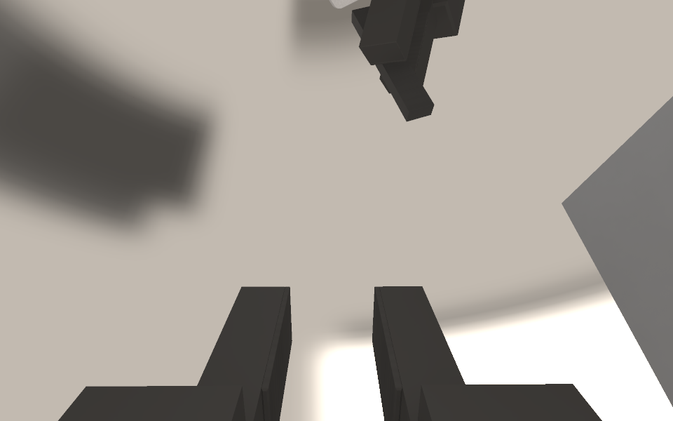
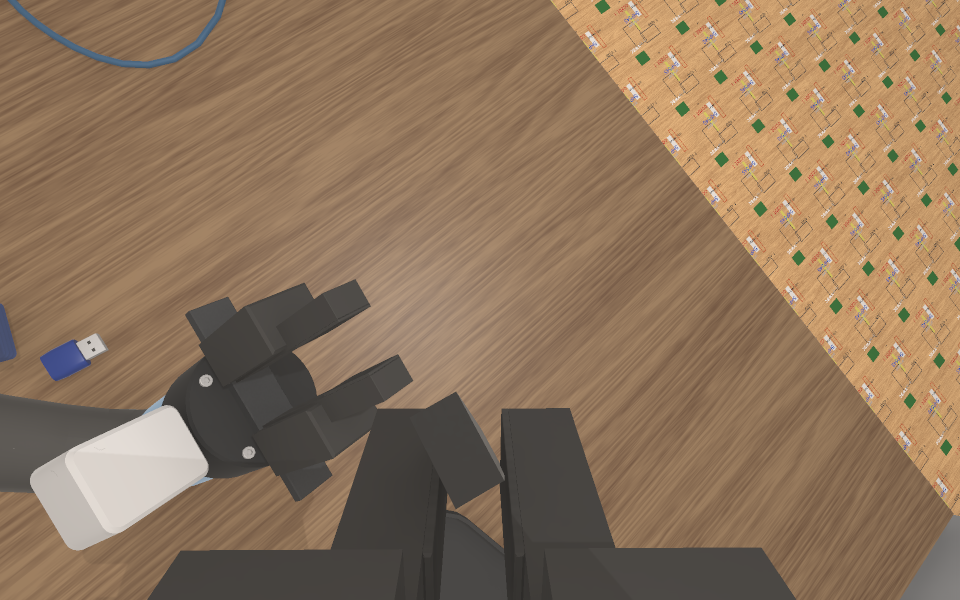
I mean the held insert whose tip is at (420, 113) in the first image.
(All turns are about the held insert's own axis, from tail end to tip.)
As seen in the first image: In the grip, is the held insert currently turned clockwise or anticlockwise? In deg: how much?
clockwise, 29°
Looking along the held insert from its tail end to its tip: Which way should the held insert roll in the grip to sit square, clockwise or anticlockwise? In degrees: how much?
clockwise, 29°
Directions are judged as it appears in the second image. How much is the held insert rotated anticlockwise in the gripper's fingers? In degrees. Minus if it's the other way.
29
